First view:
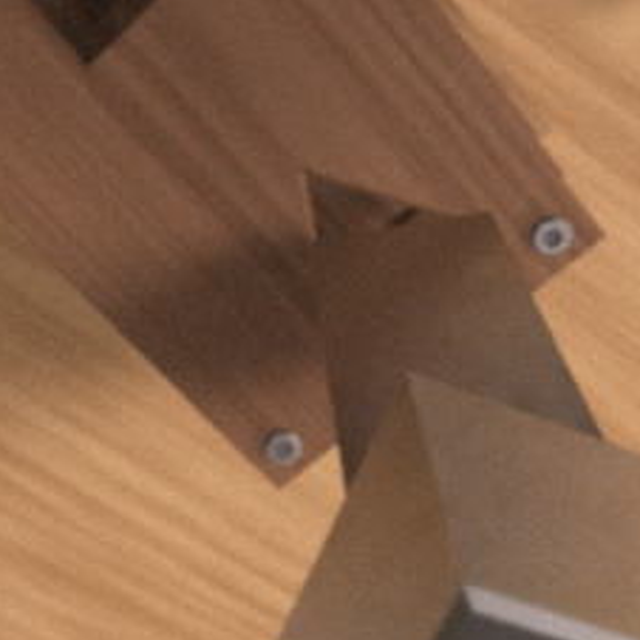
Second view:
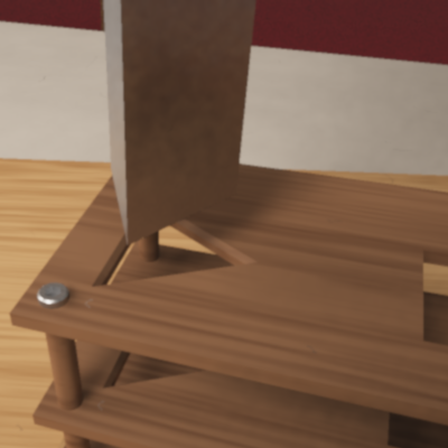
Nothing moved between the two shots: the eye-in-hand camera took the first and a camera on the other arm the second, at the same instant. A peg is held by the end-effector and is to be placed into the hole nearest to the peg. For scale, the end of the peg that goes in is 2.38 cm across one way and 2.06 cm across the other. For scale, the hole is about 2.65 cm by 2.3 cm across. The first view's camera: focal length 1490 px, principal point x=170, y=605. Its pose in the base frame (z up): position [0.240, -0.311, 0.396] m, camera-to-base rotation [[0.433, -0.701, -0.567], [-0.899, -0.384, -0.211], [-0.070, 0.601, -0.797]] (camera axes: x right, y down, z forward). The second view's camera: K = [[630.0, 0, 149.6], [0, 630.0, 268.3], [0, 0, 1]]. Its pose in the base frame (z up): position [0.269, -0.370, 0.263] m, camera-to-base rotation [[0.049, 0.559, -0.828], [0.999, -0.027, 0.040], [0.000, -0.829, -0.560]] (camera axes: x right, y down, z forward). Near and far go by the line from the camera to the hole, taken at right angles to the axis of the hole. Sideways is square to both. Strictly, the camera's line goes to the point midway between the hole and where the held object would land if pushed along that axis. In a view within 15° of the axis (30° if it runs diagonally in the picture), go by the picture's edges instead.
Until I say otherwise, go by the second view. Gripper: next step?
Turn the peg 28° clockwise, as seen from its back end. Move the peg 1.1 mm right and 2.4 mm to the far side. Then push it straight in.
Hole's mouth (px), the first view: x=376, y=256
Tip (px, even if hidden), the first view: x=402, y=273
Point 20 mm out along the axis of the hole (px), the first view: x=393, y=313
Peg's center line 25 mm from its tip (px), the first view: x=424, y=347
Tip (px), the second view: x=158, y=205
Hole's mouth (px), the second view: x=165, y=245
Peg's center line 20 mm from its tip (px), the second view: x=159, y=95
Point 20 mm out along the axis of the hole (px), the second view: x=163, y=149
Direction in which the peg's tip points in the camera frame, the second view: [0.00, 0.77, 0.63]
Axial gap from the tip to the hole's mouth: 10.4 mm
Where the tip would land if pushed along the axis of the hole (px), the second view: x=159, y=253
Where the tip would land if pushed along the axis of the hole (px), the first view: x=392, y=245
